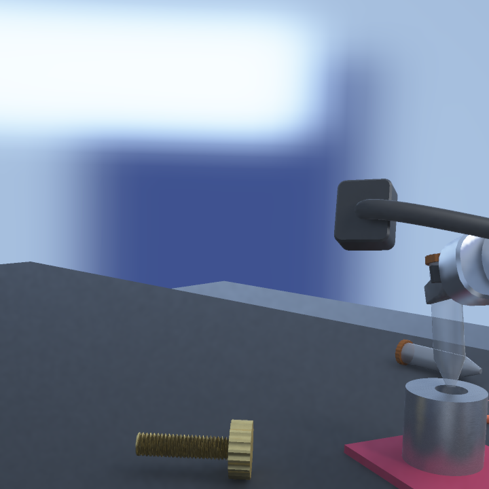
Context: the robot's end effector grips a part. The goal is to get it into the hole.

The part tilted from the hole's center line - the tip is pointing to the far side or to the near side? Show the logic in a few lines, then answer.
If it were straight, the part would be seen about 74° from end-on
It's seen about 90° from end-on
Its upper end leans 90 - 74 = 16° to the far side, so its tip points to the near side
Answer: Near side
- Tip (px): [451, 387]
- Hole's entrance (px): [451, 389]
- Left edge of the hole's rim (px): [434, 387]
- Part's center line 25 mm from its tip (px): [449, 358]
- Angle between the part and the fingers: 86°
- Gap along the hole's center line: 2.3 mm
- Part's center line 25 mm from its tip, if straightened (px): [452, 359]
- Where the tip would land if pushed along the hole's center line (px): [450, 389]
